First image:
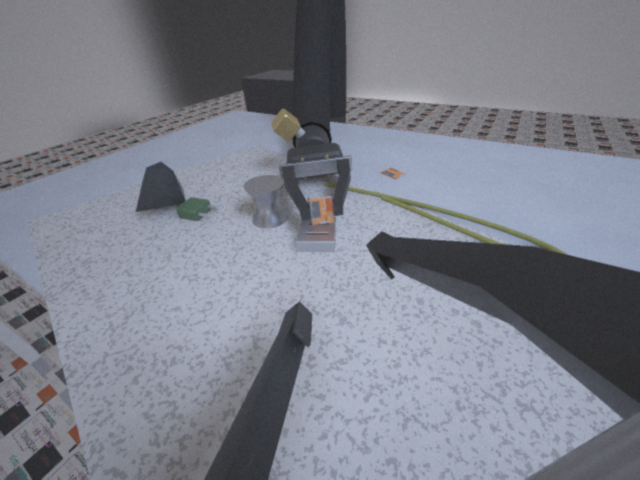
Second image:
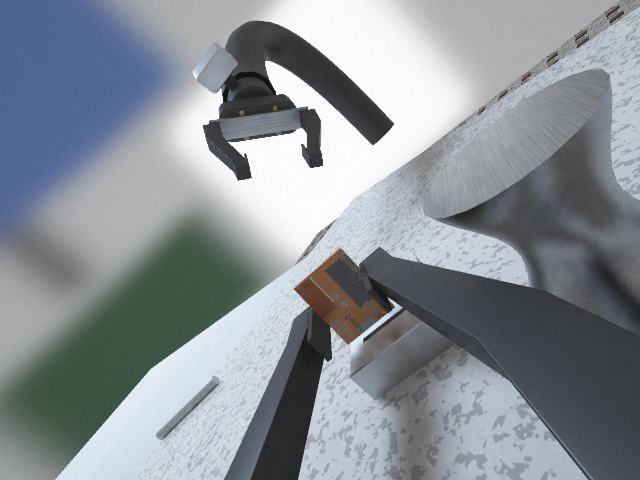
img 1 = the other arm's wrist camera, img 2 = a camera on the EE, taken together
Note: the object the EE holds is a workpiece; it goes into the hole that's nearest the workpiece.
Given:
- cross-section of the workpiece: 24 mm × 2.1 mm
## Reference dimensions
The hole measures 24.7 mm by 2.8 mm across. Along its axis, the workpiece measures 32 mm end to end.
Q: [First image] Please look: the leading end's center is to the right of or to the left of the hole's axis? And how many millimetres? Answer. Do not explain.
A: right, 5.8 mm
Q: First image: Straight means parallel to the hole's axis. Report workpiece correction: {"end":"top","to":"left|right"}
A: {"end":"top","to":"right"}
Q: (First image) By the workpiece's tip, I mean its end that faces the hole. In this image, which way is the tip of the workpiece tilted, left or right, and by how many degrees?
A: Right, 3.1 degrees
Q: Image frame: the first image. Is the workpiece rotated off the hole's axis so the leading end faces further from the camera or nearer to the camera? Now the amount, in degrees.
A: nearer, 0.2°
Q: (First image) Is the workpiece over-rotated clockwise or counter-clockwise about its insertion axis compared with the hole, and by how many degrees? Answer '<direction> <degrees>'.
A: counter-clockwise 7.9
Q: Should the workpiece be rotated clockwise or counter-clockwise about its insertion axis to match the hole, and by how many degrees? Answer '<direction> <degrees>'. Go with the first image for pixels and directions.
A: clockwise 7.9
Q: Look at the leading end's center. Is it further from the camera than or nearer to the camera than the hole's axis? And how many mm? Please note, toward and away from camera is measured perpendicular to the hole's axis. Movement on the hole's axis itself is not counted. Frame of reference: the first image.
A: nearer, 2.4 mm
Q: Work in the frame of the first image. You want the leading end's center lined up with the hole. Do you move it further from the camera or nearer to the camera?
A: further
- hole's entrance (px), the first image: [318, 223]
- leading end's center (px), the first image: [323, 223]
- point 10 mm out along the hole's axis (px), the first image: [317, 216]
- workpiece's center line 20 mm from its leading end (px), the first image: [321, 207]
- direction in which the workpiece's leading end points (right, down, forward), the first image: [0.10, 0.79, 0.61]
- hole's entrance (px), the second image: [386, 322]
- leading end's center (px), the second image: [371, 325]
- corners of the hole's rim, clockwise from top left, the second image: [363, 338], [410, 301], [411, 304], [363, 342]
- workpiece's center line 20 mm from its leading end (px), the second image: [337, 289]
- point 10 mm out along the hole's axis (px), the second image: [368, 305]
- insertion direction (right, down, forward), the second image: [0.71, 0.68, 0.17]
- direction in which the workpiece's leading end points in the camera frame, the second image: [0.67, 0.72, 0.18]
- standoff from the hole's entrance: 2.2 mm
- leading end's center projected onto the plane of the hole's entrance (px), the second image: [375, 328]
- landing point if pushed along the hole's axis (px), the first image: [323, 224]
